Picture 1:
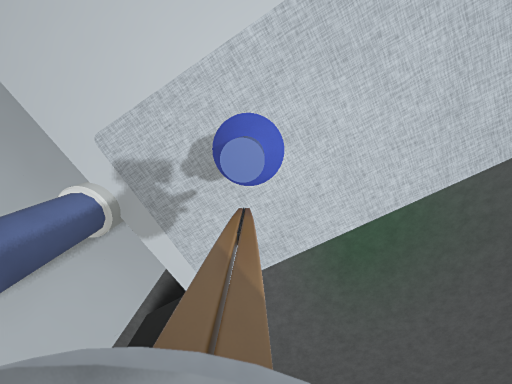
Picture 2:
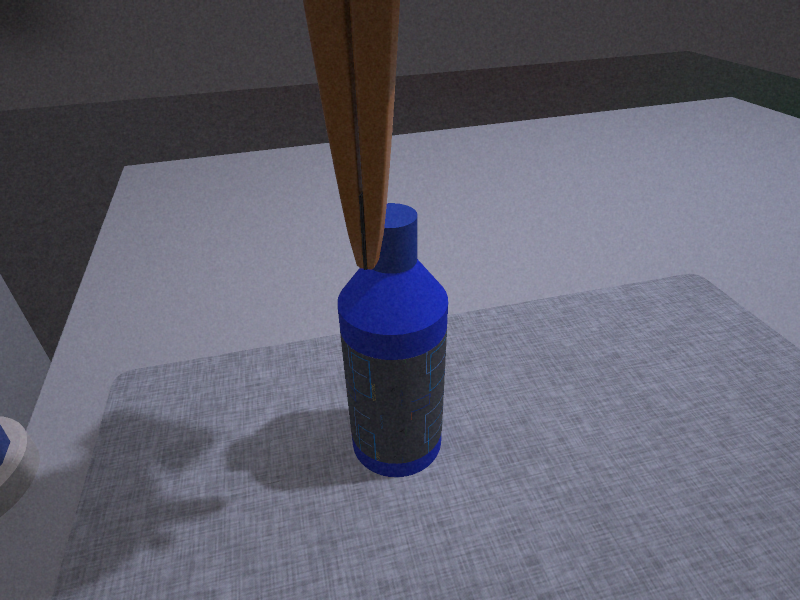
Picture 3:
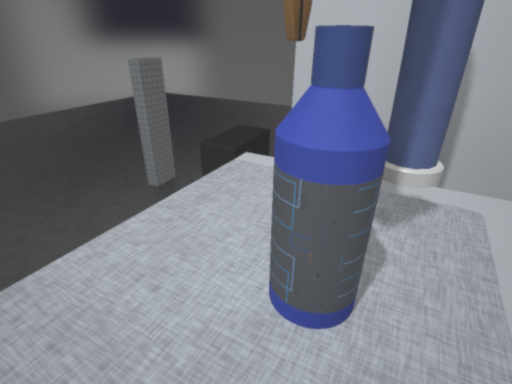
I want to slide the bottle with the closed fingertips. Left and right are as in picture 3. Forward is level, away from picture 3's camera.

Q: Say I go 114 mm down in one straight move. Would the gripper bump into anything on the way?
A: Yes
